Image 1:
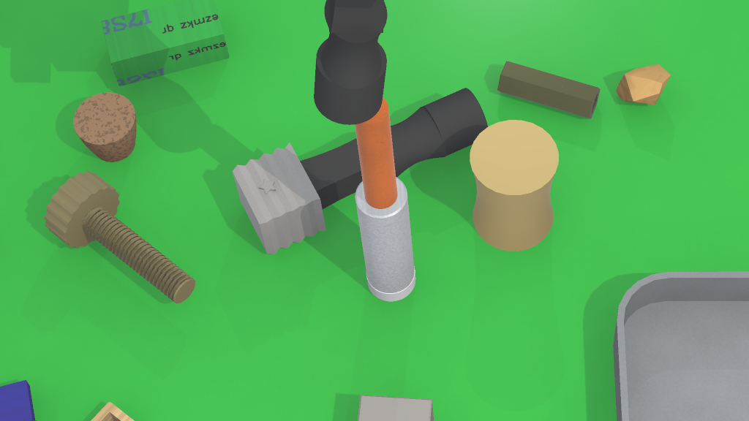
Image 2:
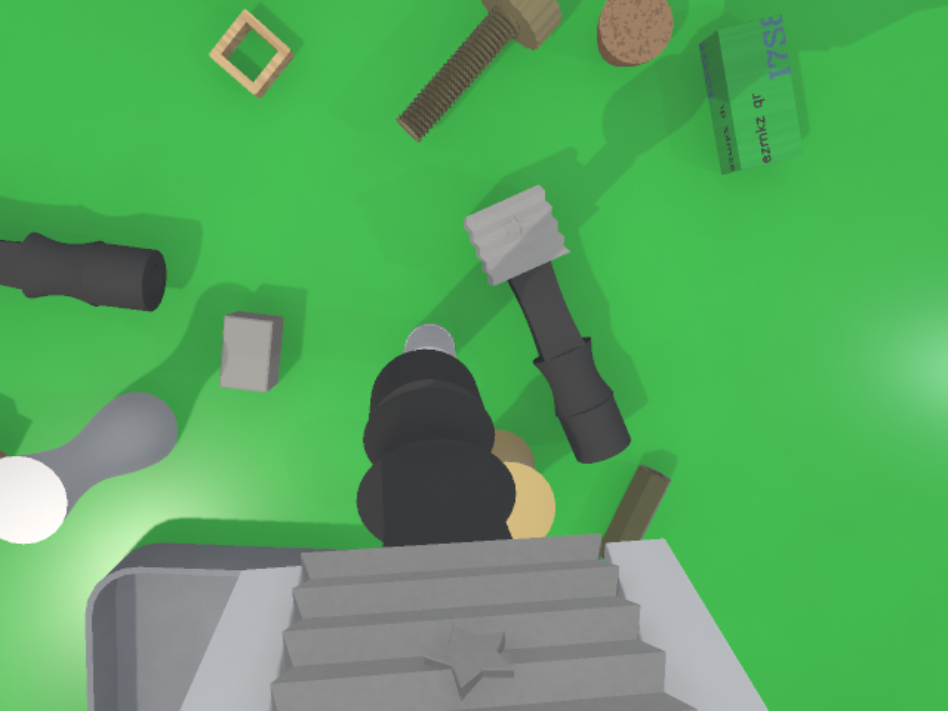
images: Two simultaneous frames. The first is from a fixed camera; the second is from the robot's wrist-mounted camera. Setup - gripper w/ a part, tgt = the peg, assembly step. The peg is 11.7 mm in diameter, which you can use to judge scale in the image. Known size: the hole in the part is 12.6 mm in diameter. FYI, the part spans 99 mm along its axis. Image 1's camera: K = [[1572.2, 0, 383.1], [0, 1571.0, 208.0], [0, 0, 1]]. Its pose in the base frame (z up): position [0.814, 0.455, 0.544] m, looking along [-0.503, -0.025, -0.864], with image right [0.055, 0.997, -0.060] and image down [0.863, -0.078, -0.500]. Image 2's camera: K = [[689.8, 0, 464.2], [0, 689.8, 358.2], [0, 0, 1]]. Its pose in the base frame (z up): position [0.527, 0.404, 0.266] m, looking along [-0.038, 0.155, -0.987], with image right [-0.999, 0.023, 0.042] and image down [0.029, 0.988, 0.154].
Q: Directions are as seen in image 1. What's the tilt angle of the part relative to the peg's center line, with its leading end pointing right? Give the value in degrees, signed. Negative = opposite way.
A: -8

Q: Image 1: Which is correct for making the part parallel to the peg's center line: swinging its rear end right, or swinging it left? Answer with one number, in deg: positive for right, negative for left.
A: -8

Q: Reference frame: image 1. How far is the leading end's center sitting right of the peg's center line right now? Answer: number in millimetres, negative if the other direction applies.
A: -6.7

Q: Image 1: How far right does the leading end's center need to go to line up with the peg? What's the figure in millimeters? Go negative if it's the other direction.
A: 6.7

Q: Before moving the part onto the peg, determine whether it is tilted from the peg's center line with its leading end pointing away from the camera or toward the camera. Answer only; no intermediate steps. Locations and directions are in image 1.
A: toward

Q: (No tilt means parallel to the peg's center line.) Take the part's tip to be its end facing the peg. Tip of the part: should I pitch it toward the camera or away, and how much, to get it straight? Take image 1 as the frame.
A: Away, 3°
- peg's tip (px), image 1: (370, 109)
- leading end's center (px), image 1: (348, 97)
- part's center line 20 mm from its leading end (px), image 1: (351, 58)
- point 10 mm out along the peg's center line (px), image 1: (368, 91)
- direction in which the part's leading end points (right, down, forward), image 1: [-0.07, 0.55, 0.83]
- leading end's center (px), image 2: (424, 400)
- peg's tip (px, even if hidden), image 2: (425, 423)
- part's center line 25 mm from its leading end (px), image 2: (431, 451)
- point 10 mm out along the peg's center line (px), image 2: (425, 436)
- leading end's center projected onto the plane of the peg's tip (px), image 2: (425, 393)
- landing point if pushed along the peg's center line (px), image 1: (349, 110)

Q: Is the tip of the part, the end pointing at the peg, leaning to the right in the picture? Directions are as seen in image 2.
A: No

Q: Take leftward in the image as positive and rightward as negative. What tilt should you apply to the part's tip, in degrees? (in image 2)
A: -3°
